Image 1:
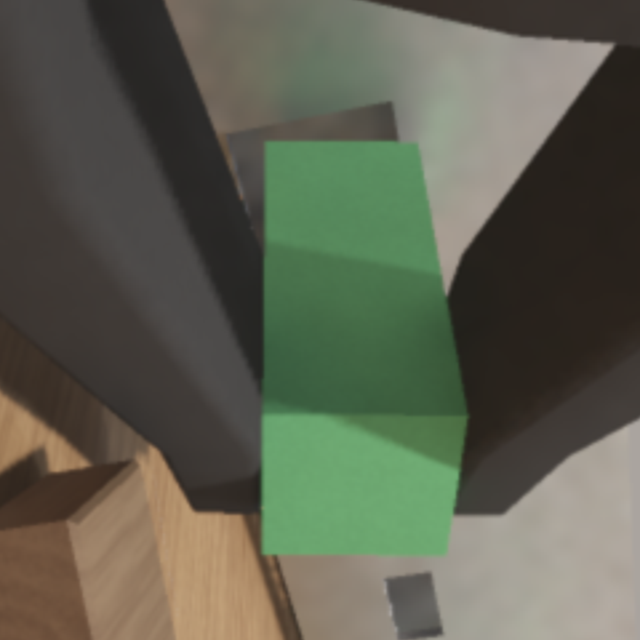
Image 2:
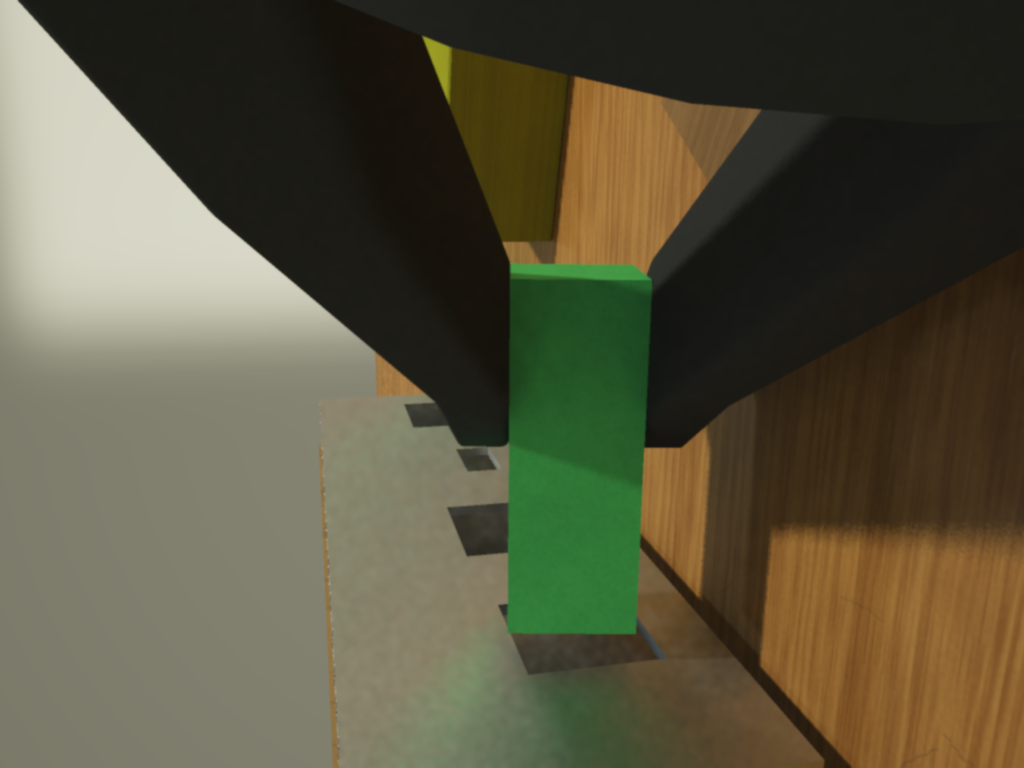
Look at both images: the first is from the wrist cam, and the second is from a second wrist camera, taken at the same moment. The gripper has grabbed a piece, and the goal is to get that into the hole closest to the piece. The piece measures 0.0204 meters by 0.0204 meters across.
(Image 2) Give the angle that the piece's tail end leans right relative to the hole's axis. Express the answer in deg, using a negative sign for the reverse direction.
0
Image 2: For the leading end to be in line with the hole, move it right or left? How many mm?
Right, 1.8 mm
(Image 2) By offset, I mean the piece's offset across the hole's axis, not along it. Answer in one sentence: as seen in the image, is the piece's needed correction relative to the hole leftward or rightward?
Its needed correction is rightward.
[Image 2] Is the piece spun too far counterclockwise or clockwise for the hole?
Clockwise
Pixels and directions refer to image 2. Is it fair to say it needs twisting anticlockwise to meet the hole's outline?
Yes
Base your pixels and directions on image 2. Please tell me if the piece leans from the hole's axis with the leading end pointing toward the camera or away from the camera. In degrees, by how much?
0°
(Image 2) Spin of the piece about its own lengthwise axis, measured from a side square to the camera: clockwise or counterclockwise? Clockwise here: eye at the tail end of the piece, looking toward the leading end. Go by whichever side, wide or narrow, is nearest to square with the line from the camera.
Counterclockwise
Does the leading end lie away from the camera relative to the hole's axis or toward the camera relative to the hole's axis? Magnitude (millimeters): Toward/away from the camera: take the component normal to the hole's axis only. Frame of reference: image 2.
Toward, 0.5 mm
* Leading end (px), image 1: (338, 207)
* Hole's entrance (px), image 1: (323, 190)
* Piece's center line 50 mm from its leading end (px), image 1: (356, 447)
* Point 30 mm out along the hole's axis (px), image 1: (331, 313)
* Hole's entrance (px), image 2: (577, 630)
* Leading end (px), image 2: (567, 602)
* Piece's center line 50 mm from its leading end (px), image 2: (575, 312)
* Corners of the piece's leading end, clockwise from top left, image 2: (508, 575), (620, 576), (635, 634), (507, 633)
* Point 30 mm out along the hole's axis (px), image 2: (582, 464)
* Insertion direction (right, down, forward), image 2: [-0.01, 0.97, 0.24]
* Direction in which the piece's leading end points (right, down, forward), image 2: [-0.01, 0.97, 0.24]
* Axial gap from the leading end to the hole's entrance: 5.3 mm
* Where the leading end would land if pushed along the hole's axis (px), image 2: (567, 631)
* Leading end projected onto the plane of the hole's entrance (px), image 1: (337, 188)
